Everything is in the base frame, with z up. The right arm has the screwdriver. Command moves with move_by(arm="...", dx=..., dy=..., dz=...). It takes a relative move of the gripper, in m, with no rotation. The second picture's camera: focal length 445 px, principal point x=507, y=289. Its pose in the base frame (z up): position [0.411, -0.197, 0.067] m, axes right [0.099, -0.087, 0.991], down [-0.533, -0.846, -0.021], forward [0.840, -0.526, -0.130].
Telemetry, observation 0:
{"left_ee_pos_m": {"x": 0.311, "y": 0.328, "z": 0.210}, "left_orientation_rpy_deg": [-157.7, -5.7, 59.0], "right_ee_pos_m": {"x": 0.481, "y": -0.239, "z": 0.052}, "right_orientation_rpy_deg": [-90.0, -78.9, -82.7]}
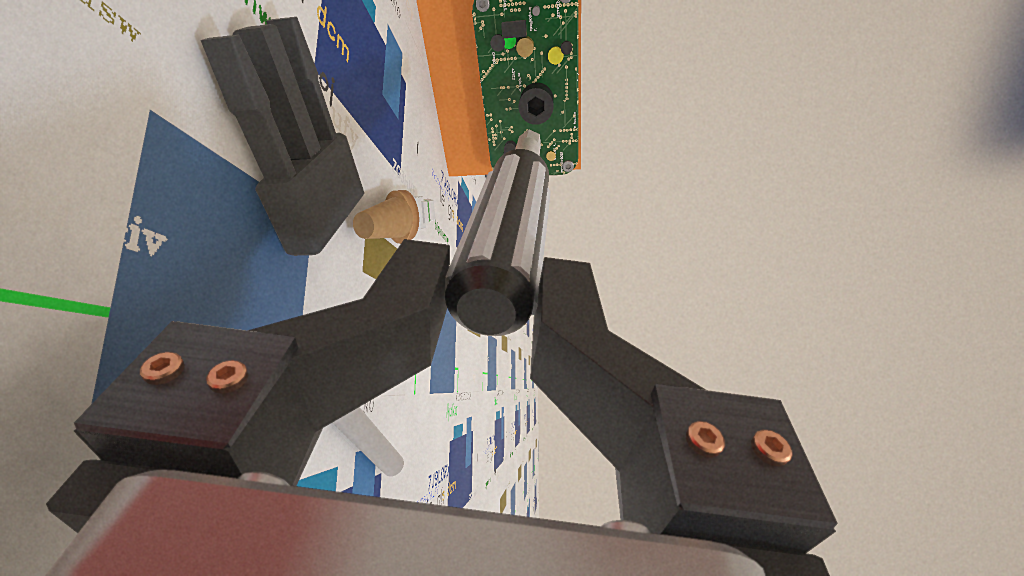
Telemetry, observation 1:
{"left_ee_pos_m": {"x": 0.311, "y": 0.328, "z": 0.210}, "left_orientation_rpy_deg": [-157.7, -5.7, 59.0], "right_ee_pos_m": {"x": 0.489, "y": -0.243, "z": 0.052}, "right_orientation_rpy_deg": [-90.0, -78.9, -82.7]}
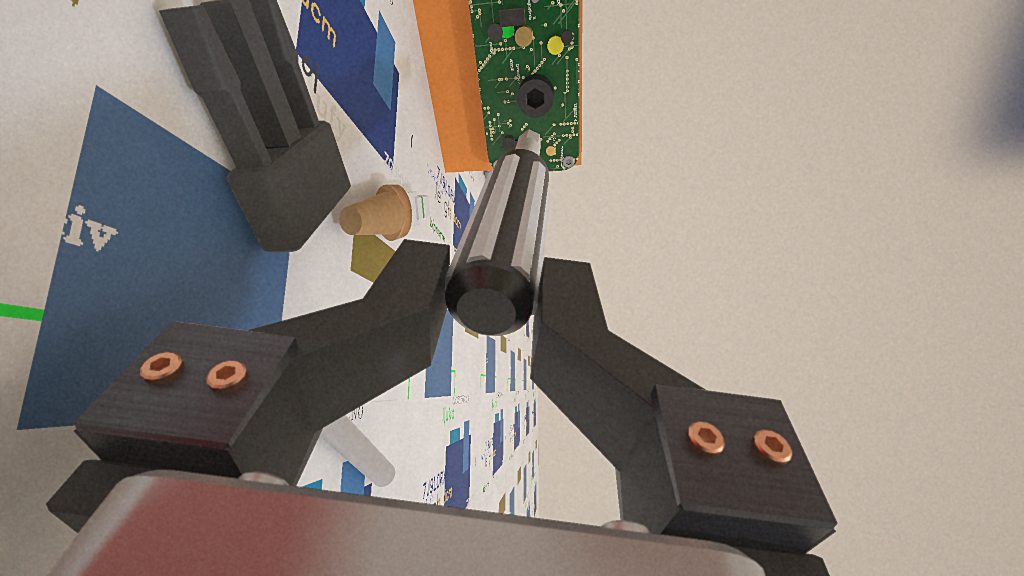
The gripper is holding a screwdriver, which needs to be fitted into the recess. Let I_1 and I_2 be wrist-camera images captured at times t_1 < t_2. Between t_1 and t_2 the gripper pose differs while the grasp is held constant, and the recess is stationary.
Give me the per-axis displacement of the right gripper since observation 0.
{"x": 0.008, "y": -0.004, "z": 0.000}
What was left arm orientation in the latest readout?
[-157.7, -5.7, 59.0]
